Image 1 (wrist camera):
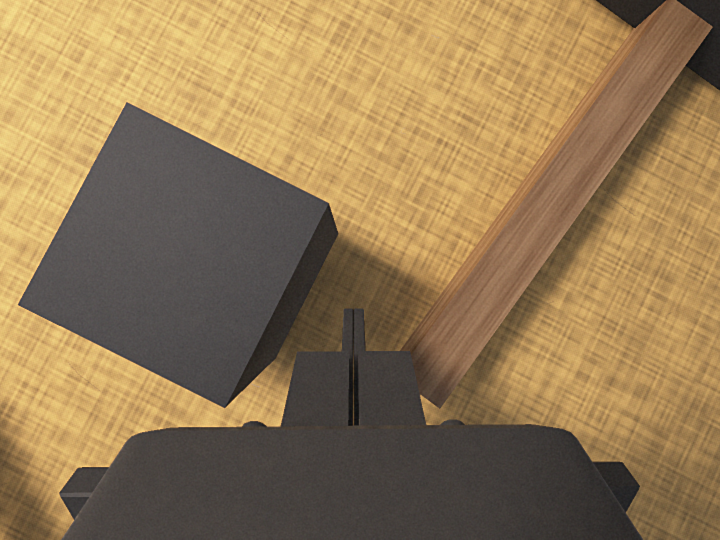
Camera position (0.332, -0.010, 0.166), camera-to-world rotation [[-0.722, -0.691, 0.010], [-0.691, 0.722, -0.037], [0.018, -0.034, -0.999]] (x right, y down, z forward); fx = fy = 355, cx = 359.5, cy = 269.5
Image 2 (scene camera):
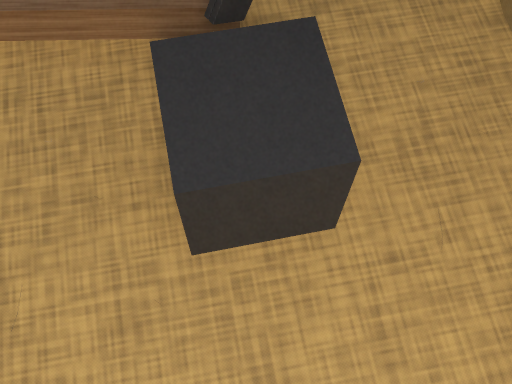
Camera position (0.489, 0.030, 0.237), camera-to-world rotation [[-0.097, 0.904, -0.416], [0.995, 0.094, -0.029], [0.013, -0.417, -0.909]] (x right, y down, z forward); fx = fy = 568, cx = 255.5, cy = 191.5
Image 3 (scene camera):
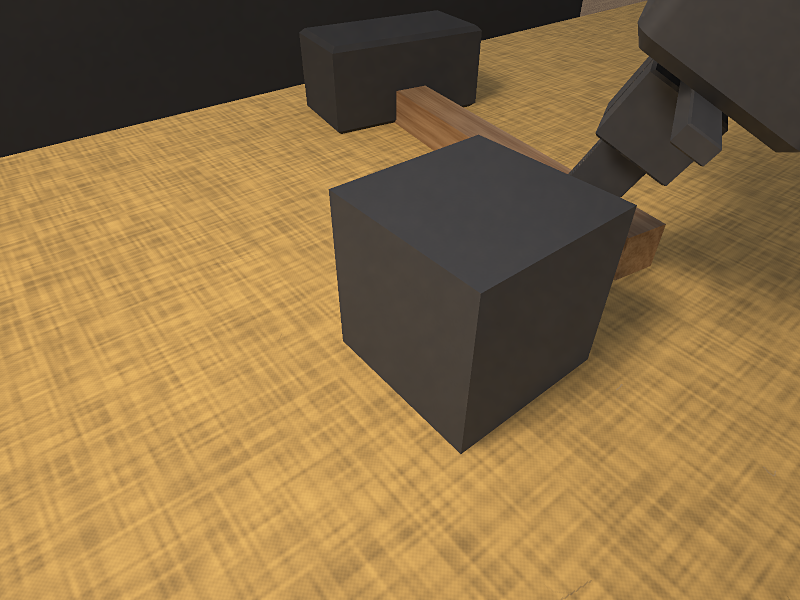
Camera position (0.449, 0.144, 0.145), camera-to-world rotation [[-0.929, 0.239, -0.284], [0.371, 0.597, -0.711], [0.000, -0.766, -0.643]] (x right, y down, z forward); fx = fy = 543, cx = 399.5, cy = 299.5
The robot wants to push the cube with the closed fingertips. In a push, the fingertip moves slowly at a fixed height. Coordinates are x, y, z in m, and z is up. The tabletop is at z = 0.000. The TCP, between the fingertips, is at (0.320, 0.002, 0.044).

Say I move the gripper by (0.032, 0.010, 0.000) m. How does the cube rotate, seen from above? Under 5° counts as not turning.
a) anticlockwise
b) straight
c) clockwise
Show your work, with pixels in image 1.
The push goes from (353, 332) to (266, 288).
In image 1, it goes mostly left.
The center of mass is at (218, 260). Projected to the push's height, it's at (205, 258).
The push's line passes through the center of mass.
Pushing left, through the center of mass, slides it with almost no turn.
Answer: b

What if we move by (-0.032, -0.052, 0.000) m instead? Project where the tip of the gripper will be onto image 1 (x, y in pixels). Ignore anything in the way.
(524, 287)

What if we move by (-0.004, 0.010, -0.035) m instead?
(343, 343)

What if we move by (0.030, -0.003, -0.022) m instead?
(306, 267)

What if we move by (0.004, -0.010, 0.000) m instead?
(365, 301)

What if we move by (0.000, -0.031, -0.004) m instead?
(413, 267)

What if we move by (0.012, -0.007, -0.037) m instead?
(345, 289)
